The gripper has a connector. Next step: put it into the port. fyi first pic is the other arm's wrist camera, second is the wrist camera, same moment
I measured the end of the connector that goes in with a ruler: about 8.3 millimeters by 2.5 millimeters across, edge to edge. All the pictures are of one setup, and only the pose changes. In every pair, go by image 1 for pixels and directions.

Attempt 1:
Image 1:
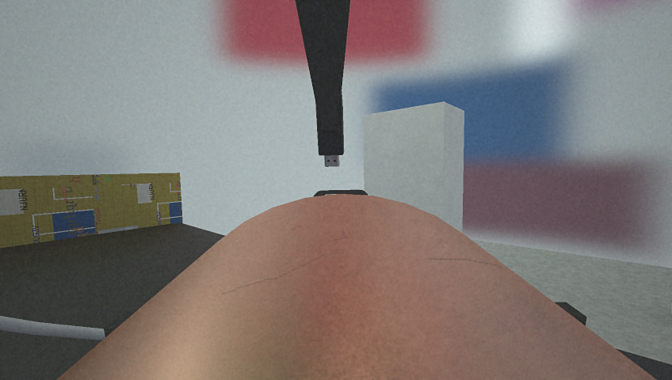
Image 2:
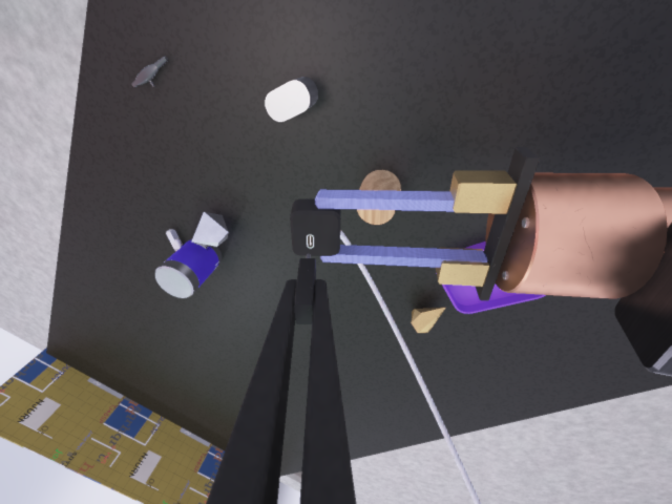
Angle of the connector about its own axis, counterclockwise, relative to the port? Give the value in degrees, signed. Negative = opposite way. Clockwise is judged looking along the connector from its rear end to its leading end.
0.0

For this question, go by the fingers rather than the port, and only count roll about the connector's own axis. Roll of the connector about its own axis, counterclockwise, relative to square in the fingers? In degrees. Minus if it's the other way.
0.0

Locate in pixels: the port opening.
x=333, y=195

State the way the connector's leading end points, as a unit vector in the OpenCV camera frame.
[0.04, 0.95, 0.32]

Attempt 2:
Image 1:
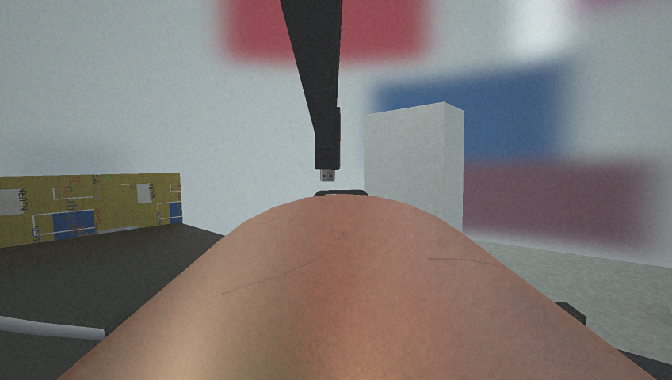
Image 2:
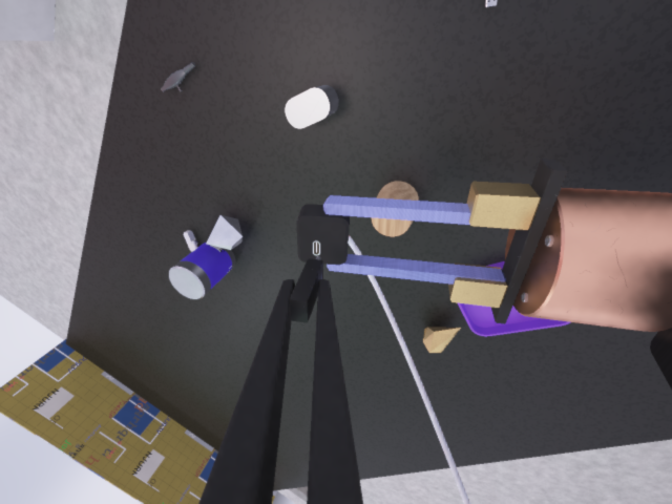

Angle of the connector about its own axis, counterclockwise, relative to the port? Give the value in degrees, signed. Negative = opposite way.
0.7

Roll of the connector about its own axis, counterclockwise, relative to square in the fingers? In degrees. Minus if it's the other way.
-0.5

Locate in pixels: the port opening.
x=333, y=195

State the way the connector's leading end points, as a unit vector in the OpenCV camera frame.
[-0.01, 0.98, 0.22]

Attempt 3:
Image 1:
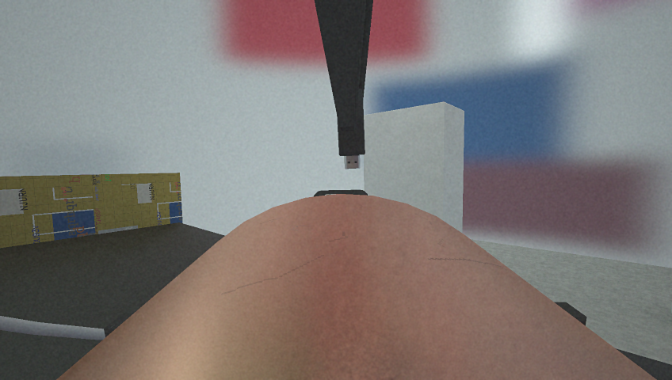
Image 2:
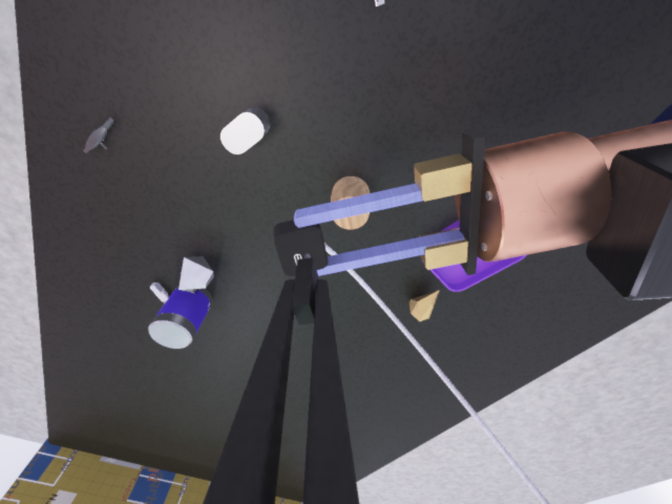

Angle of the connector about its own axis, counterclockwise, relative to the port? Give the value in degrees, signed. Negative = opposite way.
2.7

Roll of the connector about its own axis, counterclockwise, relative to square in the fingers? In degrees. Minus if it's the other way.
12.0

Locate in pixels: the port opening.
x=333, y=195

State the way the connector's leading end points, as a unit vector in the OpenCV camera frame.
[0.05, 0.99, 0.13]

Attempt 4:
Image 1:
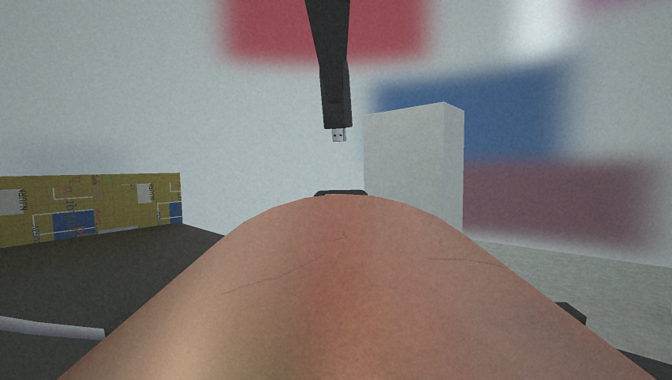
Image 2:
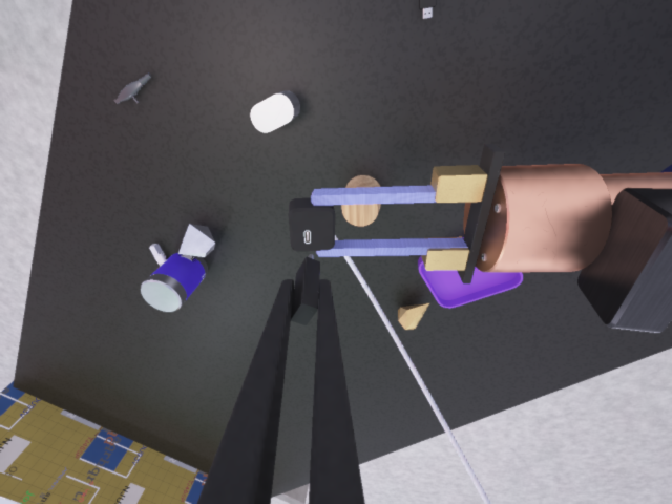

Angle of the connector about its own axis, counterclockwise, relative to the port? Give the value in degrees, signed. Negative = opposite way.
-26.9

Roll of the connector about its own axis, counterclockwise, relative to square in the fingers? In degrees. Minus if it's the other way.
-26.9

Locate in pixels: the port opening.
x=333, y=195

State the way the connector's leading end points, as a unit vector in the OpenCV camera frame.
[0.08, 0.97, 0.23]
